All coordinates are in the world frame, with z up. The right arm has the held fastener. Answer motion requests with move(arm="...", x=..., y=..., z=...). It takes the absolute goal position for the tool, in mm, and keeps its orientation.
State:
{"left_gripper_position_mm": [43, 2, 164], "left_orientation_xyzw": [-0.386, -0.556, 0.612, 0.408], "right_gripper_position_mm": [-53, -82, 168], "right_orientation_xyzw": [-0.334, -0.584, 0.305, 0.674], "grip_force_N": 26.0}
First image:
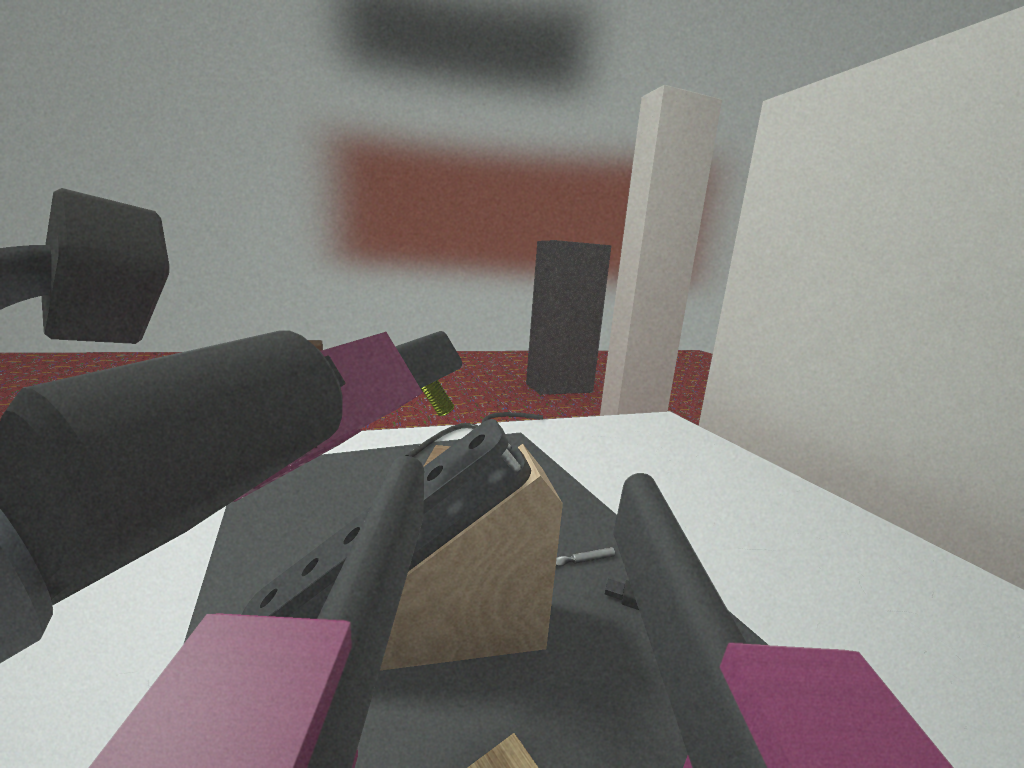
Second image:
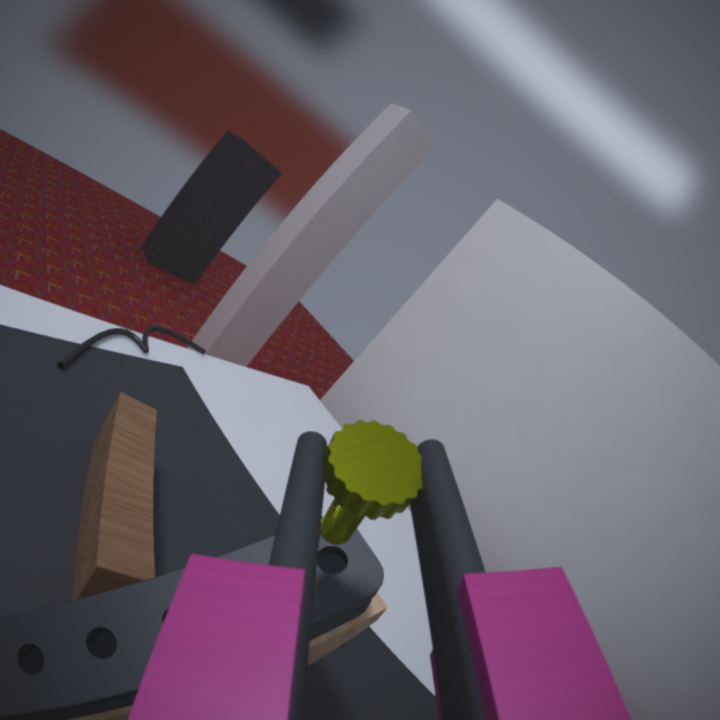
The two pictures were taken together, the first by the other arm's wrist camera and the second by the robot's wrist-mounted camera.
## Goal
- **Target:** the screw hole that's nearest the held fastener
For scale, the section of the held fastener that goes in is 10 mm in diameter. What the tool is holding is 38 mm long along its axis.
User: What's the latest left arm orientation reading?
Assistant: [-0.386, -0.556, 0.612, 0.408]

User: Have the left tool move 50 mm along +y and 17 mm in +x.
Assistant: move(arm="left", x=60, y=52, z=164)
